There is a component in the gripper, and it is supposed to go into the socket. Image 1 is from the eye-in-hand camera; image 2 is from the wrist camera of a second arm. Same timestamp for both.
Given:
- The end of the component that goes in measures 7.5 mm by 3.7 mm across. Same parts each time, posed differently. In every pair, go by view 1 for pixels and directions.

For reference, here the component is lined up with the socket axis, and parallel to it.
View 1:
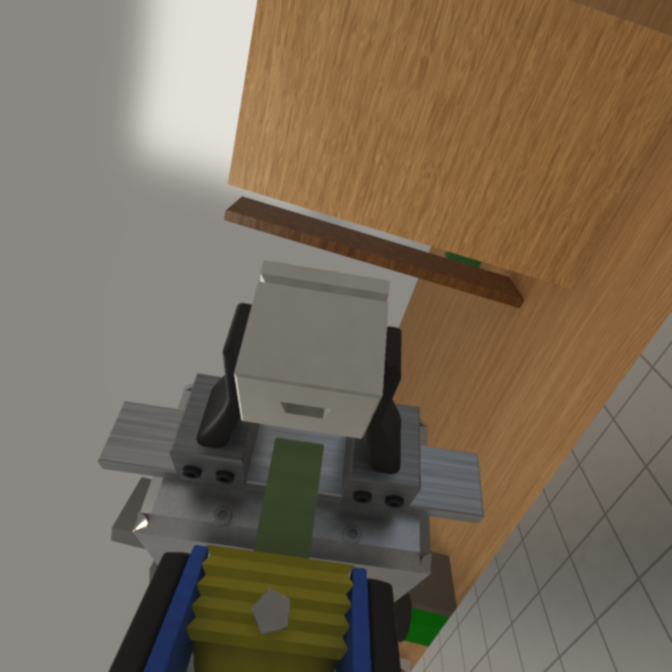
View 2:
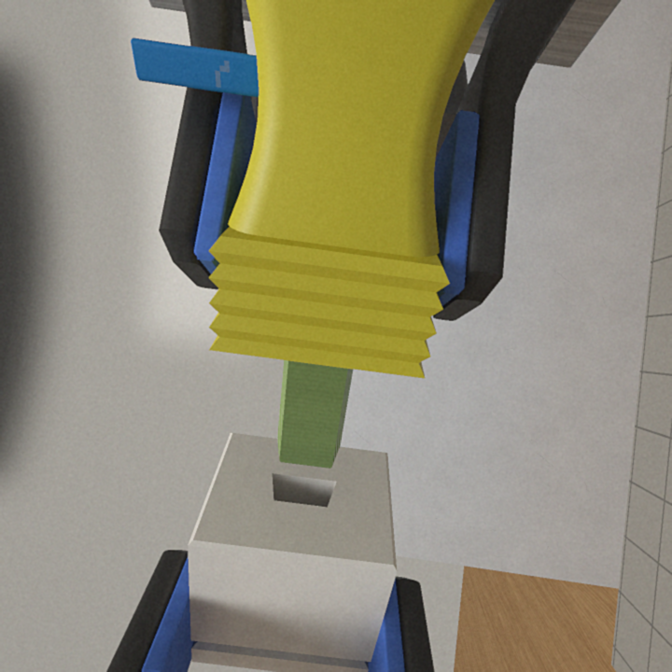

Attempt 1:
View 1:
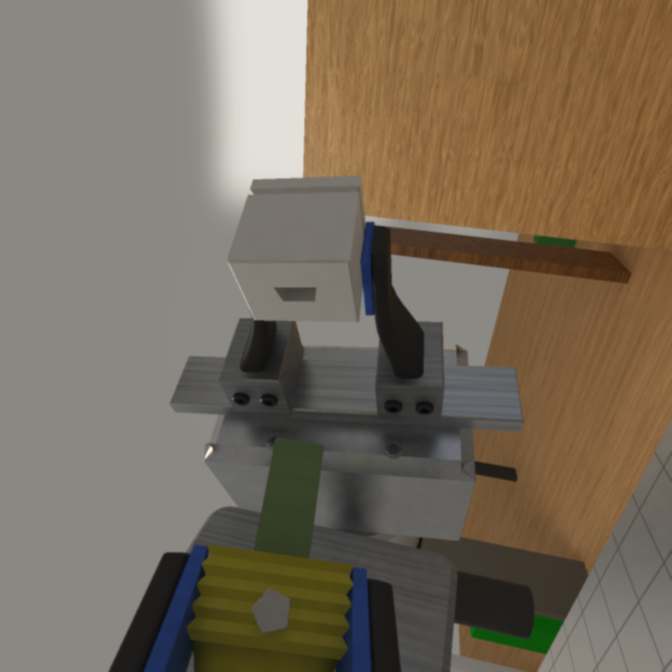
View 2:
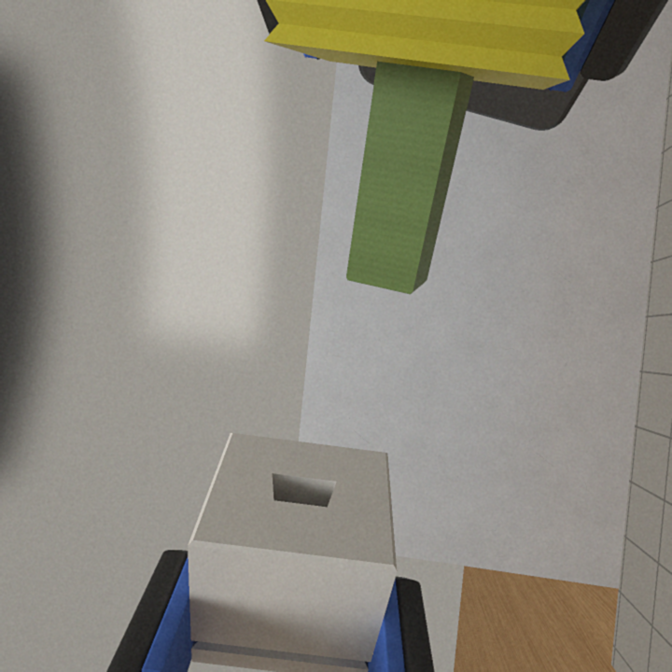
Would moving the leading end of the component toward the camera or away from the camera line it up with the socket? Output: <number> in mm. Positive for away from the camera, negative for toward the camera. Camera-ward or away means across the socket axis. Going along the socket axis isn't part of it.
-0.2
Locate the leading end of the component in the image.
(299, 444)

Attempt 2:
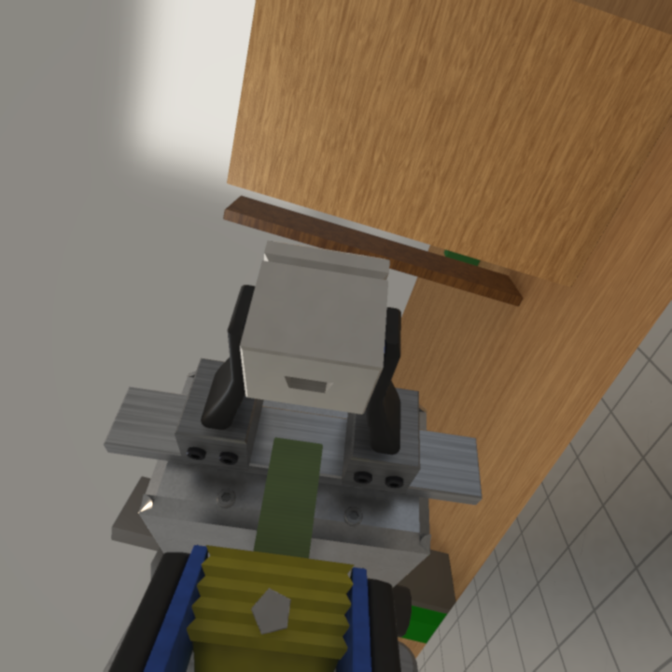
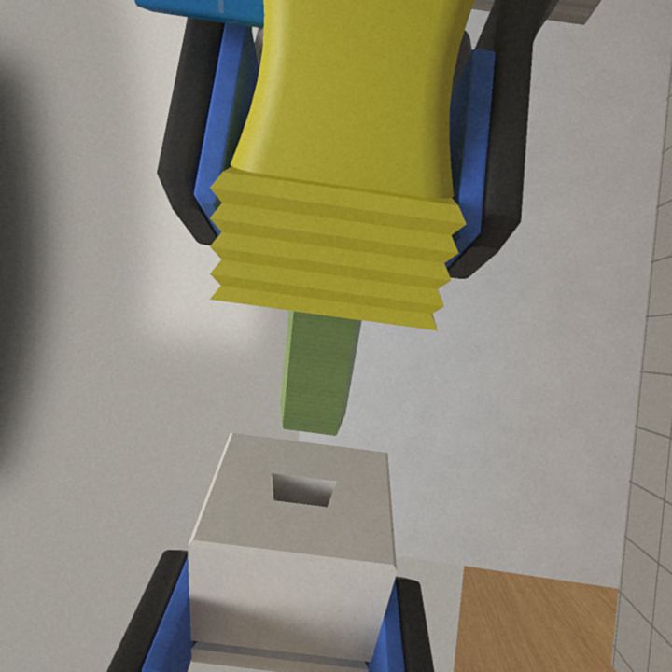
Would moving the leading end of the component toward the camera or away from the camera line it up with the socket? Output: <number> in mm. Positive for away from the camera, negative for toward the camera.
0.1
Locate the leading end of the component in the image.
(298, 444)
